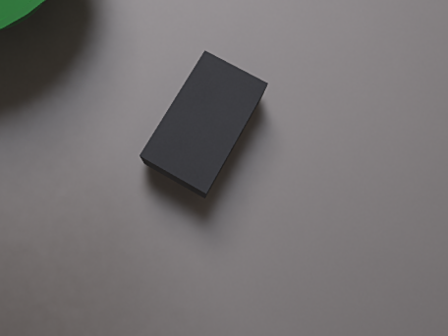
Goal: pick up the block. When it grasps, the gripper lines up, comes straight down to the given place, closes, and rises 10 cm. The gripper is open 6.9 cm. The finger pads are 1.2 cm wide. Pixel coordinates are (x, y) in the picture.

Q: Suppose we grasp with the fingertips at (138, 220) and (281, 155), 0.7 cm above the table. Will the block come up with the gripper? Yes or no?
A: No
